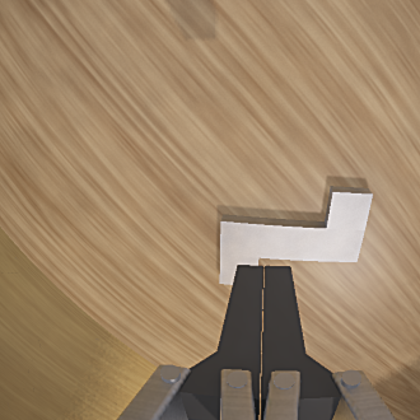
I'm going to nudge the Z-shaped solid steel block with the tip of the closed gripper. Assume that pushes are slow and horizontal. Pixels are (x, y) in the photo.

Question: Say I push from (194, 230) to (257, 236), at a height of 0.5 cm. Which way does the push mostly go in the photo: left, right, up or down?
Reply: right

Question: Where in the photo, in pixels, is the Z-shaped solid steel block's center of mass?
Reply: (291, 240)

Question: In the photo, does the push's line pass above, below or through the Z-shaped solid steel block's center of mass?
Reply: Through it

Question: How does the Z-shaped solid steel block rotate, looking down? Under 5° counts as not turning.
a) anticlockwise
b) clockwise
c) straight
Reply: c
